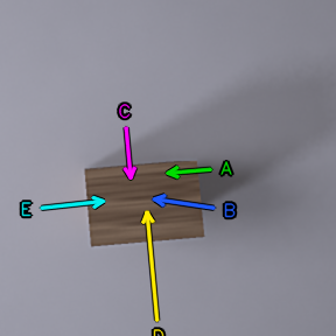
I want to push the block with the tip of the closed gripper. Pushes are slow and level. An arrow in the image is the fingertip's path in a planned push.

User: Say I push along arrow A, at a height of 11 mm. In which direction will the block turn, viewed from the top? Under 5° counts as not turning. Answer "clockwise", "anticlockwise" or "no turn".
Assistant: anticlockwise
